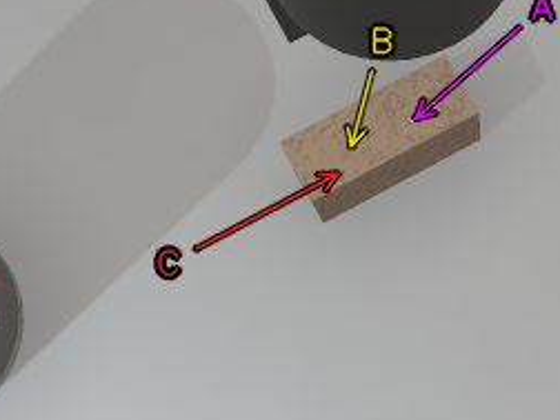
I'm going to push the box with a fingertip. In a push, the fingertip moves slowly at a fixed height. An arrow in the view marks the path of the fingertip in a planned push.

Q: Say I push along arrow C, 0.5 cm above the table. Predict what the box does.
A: It slides along with almost no turn.
